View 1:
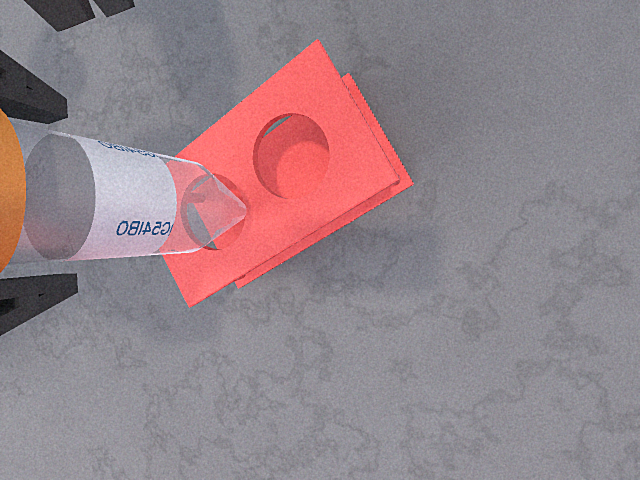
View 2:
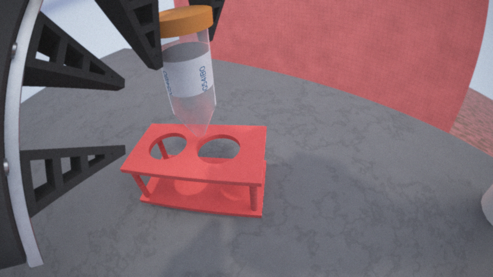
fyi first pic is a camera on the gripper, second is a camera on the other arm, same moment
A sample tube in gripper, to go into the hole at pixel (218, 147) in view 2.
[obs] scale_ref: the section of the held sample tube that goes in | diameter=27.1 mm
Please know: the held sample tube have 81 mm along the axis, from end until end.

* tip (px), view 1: [238, 210]
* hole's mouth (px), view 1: [211, 212]
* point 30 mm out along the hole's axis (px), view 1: [151, 215]
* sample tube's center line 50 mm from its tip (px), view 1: [101, 200]
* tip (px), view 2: [200, 133]
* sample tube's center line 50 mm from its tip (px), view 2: [186, 68]
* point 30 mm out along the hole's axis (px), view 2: [211, 108]
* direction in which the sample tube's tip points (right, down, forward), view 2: [0.01, 0.69, 0.72]
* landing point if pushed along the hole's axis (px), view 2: [201, 140]
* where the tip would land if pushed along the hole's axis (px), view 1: [247, 210]
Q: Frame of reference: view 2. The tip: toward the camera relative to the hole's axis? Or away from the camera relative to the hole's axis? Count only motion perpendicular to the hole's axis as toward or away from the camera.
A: away
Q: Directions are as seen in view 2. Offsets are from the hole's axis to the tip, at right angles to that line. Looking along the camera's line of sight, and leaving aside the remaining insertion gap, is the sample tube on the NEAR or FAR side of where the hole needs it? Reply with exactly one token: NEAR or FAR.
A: FAR
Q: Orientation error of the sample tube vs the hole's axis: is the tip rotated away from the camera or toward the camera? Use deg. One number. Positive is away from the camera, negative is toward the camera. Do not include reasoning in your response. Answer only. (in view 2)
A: 8
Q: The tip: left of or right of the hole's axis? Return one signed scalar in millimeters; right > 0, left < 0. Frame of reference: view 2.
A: -9.8
